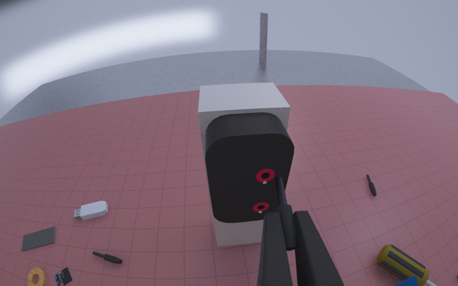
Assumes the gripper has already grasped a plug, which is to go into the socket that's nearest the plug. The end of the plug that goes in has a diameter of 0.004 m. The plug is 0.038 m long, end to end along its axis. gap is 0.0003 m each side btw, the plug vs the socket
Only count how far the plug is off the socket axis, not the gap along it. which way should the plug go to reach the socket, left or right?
left
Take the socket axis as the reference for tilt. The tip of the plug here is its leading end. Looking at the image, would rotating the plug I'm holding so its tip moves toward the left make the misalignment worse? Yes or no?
No
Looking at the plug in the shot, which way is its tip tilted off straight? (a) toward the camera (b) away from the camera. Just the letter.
a
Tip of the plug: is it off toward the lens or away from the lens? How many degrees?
Toward the lens, 3°
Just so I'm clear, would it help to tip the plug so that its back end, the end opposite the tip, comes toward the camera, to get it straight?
Yes
